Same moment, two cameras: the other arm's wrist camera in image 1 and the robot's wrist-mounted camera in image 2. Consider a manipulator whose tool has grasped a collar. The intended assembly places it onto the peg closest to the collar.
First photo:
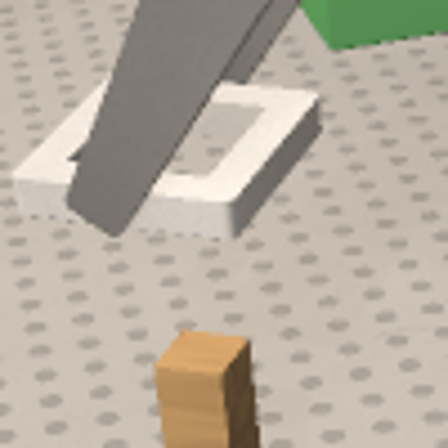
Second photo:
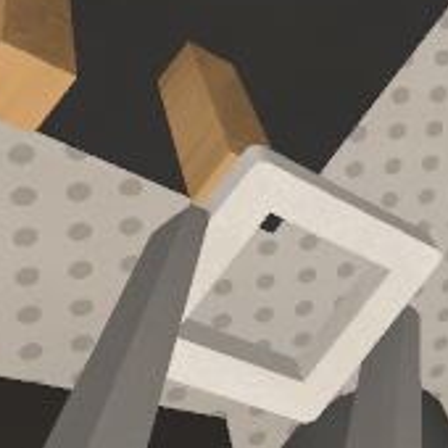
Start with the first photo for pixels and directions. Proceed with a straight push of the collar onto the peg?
Yes. It's lined up and straight, so push it straight on.
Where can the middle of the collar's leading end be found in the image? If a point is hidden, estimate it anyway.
(173, 171)
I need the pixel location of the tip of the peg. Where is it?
(201, 351)
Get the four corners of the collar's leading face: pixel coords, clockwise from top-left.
(118, 107), (325, 129), (235, 242), (14, 215)
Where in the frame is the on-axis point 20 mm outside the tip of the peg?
(185, 223)
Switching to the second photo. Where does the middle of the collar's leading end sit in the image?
(280, 279)
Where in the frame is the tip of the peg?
(239, 189)
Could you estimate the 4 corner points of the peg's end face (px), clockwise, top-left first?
(230, 151), (285, 177), (247, 226), (190, 202)
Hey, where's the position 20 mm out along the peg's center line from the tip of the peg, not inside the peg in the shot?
(263, 255)
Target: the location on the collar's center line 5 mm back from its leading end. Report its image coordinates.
(286, 299)
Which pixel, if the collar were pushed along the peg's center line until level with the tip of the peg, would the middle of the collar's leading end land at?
(244, 186)
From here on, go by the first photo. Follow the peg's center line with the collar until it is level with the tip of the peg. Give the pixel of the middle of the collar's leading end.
(196, 349)
